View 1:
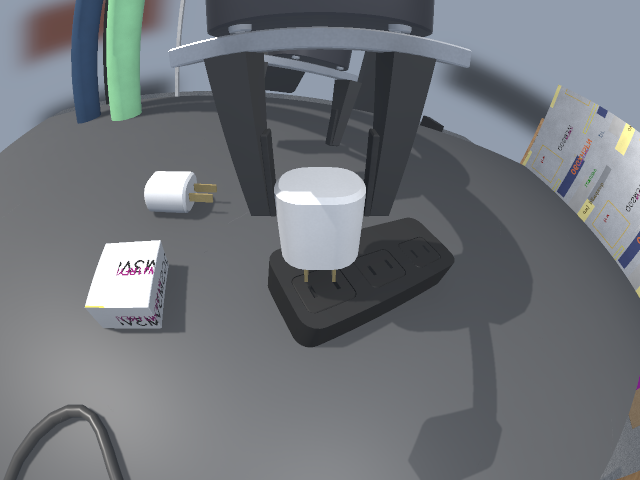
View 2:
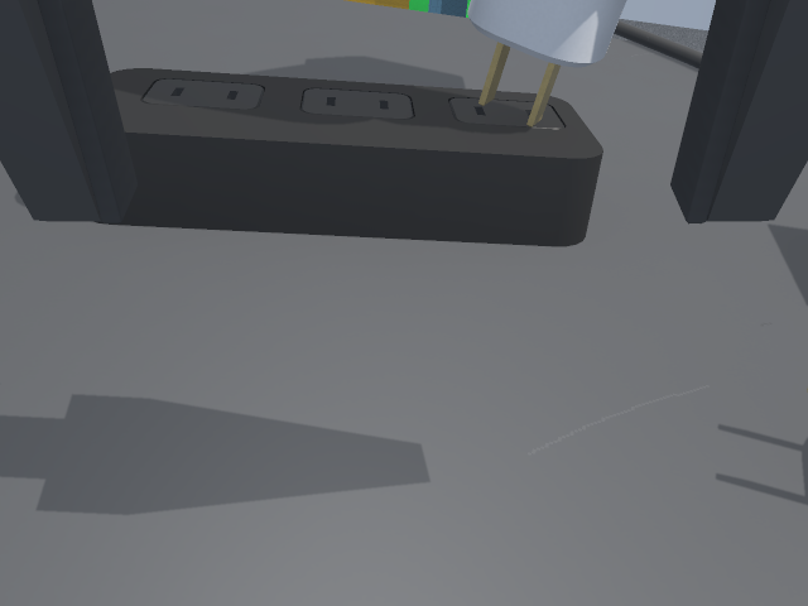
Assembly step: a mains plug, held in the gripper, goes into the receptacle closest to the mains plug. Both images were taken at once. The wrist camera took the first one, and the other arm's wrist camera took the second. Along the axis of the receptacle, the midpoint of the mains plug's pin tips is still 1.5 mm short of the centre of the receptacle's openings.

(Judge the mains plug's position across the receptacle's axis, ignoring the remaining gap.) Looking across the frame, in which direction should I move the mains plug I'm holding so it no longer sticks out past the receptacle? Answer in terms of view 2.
To the left.
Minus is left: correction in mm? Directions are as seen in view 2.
-0.9 mm
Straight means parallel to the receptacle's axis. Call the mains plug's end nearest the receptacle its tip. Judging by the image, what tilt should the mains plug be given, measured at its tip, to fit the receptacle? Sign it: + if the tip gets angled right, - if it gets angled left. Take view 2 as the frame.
10°
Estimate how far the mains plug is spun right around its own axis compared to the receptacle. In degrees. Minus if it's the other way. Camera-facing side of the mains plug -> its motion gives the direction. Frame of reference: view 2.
-30
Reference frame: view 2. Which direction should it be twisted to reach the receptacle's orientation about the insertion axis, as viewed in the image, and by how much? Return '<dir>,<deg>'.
counterclockwise,30
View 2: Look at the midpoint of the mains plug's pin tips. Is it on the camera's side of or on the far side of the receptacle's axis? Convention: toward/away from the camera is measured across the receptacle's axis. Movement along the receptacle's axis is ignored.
Camera's side
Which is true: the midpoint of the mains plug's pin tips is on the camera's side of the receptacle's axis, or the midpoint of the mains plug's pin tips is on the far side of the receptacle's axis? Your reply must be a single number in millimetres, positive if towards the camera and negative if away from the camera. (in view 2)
5.0
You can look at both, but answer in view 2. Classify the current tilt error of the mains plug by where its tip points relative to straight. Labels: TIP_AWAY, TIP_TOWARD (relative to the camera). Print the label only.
TIP_AWAY
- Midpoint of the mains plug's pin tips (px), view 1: (320, 277)
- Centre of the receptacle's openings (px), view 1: (324, 287)
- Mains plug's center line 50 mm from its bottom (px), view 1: (320, 182)
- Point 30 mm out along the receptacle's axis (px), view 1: (340, 241)
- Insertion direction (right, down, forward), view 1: [-0.19, 0.72, 0.67]
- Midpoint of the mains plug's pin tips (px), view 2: (509, 112)
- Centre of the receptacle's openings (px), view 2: (505, 112)
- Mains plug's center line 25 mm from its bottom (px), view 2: (544, 8)
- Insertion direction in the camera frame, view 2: [-0.08, 0.86, 0.50]
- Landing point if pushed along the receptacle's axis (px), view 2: (508, 118)
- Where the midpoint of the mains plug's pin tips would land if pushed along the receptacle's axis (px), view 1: (319, 279)
